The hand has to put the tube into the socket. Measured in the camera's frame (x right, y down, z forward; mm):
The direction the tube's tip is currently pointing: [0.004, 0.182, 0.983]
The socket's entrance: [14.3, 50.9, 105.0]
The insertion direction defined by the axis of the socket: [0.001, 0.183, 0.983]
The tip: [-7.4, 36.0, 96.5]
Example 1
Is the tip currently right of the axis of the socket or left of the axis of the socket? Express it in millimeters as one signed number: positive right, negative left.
-22

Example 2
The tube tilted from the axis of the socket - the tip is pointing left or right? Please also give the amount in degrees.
0°

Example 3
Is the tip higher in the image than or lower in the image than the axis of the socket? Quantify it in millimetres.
higher, 13 mm
